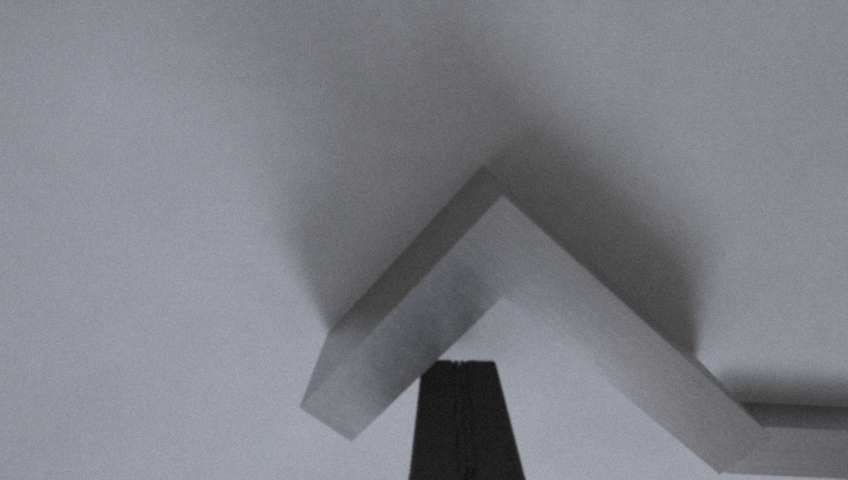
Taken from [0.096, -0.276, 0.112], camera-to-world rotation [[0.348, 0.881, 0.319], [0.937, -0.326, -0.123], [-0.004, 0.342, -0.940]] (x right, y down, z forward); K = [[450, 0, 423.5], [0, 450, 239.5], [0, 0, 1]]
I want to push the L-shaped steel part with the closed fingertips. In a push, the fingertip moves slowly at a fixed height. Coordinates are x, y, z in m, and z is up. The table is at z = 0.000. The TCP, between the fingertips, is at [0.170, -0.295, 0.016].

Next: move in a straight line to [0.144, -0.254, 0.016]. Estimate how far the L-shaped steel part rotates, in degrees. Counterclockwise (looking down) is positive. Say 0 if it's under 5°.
0

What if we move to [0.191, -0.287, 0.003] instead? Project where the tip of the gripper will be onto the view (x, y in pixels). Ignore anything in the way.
[501, 408]

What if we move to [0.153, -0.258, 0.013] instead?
[578, 282]
